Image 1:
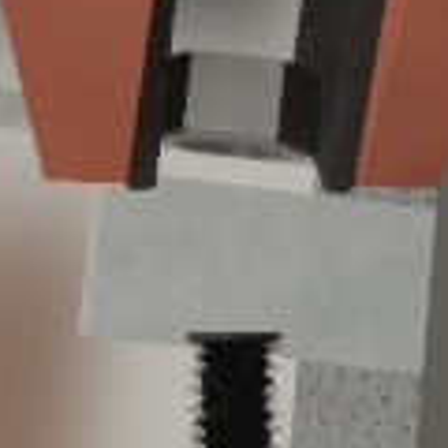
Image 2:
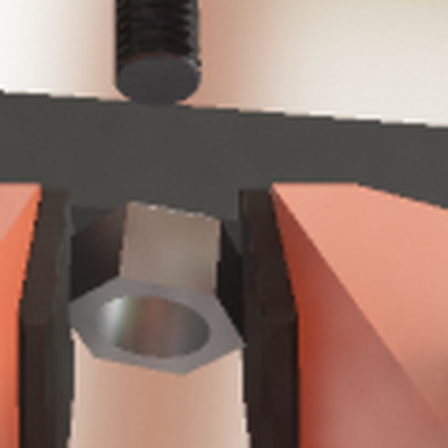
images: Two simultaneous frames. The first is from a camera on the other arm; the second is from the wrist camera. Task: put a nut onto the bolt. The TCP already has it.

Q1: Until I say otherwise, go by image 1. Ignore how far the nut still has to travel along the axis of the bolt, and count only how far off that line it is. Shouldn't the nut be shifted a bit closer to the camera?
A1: Yes
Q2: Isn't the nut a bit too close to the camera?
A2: No
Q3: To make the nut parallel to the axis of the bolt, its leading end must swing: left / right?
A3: right
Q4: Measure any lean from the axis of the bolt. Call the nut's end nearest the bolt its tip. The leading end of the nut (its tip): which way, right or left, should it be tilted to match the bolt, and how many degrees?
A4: Right, 6°
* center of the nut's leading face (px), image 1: [229, 148]
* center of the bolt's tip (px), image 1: [234, 332]
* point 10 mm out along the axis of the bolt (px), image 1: [233, 167]
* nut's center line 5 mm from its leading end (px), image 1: [238, 70]
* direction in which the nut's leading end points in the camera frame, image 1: [-0.11, 0.97, -0.20]
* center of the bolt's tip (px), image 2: [157, 82]
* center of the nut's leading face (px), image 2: [160, 249]
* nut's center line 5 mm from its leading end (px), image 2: [152, 326]
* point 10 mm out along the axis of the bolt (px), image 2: [159, 219]
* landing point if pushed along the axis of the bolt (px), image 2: [157, 93]
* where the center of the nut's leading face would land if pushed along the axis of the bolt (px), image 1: [230, 333]
